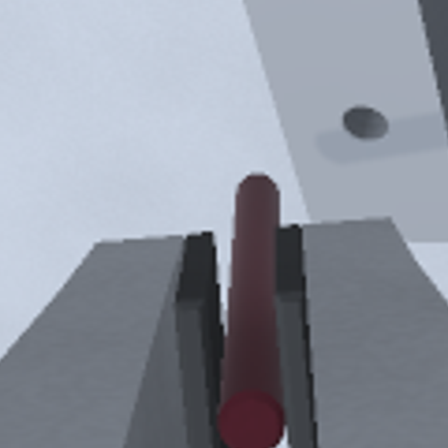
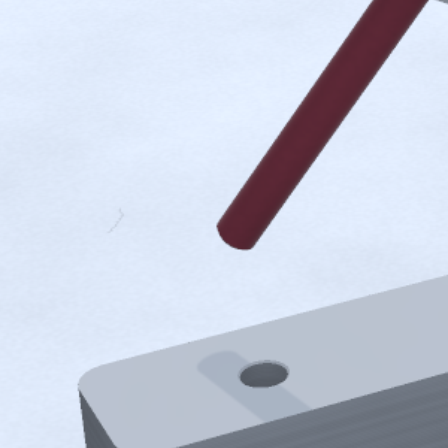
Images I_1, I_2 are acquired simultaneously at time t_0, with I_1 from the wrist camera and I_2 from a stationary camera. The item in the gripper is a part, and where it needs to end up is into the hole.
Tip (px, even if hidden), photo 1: (257, 193)
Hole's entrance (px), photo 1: (365, 125)
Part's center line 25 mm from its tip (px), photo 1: (255, 271)
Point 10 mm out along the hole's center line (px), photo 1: (346, 192)
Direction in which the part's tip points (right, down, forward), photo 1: [0.02, -0.08, 1.00]
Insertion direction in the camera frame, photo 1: [0.27, -0.57, 0.78]
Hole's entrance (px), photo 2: (263, 373)
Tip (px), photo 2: (233, 237)
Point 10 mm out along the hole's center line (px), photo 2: (256, 289)
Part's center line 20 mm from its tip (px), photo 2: (330, 99)
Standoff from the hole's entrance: 11.3 mm
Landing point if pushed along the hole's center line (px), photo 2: (242, 331)
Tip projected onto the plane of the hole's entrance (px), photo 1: (284, 118)
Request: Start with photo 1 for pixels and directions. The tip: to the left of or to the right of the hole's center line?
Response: Left
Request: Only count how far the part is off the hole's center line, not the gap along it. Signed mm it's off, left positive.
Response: 8.5 mm
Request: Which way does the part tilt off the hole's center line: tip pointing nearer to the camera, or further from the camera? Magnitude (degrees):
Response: Further, 34°
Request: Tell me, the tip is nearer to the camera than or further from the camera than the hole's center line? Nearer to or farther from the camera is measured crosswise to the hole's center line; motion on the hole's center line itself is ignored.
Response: Further
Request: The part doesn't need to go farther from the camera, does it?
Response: No, it doesn't.
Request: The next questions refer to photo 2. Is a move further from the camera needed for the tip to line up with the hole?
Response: No
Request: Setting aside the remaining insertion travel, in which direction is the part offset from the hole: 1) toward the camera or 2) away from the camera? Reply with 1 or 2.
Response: 2
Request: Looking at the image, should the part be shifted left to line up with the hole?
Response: No
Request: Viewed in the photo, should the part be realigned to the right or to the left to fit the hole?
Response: Right
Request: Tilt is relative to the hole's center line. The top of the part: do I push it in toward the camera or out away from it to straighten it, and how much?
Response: Out away from the camera, 12 degrees
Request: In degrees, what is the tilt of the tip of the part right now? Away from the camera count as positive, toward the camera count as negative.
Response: +12°
